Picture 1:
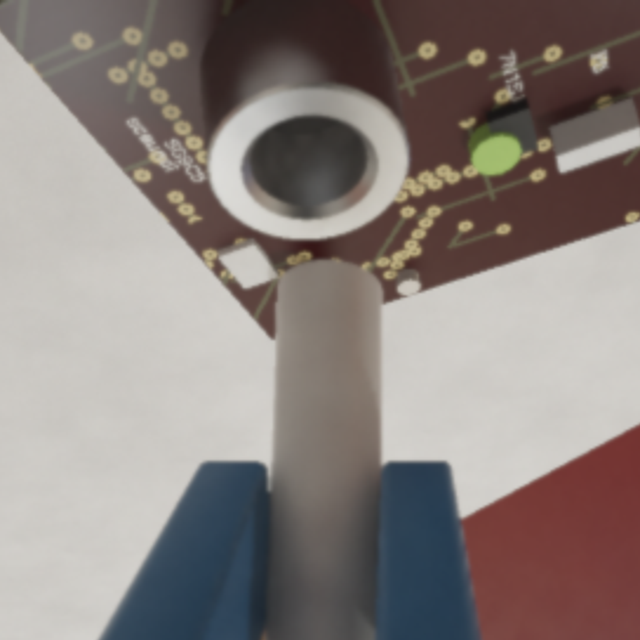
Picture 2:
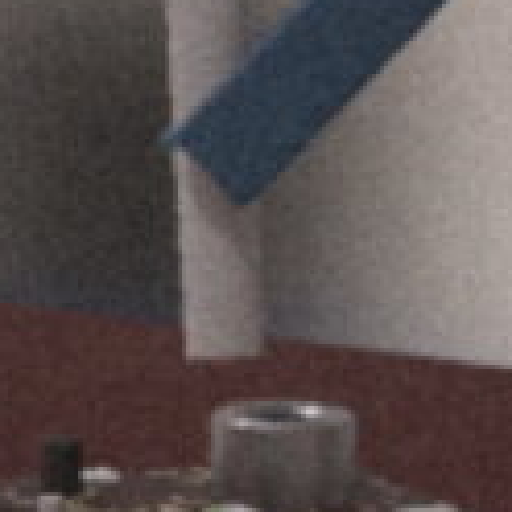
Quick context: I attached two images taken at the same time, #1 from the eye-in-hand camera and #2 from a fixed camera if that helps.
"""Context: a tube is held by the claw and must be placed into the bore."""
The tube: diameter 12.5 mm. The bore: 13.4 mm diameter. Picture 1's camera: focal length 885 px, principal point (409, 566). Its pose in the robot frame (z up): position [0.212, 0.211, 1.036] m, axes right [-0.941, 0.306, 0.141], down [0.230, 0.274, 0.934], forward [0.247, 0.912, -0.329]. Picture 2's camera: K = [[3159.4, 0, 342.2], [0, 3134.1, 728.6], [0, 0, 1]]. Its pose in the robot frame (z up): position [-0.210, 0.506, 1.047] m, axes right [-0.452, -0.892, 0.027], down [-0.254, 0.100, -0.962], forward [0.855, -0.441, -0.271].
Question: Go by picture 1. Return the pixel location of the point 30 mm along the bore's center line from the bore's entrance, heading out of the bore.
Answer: (341, 403)
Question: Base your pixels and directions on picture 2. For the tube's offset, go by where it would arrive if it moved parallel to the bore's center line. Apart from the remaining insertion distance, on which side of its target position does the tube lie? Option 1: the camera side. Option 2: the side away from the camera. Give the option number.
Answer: 1
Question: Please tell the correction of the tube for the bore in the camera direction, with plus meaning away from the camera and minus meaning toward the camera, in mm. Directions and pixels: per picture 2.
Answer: +1.6 mm
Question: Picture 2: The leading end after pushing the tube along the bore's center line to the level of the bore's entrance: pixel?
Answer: (224, 413)
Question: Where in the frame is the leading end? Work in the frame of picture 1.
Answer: (330, 291)
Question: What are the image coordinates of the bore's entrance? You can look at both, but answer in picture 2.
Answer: (284, 413)
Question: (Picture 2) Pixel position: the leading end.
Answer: (225, 356)
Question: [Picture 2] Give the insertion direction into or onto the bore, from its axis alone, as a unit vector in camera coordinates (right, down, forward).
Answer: [-0.03, 0.96, 0.27]
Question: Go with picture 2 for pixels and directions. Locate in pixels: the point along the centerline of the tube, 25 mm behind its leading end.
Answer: (217, 197)
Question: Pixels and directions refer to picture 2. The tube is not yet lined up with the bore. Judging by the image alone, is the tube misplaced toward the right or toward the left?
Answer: Toward the left
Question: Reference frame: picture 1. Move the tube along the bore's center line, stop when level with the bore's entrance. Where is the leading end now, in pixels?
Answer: (321, 229)
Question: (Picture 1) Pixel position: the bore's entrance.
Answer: (310, 171)
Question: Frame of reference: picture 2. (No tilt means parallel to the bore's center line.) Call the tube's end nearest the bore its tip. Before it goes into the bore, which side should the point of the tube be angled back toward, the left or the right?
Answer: It should be angled back toward the left.
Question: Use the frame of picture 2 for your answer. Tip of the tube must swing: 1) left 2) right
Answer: 1
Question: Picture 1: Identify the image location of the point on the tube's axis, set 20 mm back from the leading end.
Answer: (327, 445)
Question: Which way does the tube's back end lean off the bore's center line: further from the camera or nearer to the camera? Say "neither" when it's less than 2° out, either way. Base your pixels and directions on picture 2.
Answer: Further
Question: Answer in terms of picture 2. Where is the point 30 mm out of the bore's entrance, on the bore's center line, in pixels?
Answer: (288, 225)
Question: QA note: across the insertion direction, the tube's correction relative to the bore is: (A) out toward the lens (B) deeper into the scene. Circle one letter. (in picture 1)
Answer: A
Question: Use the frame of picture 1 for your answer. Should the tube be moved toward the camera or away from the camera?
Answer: toward the camera
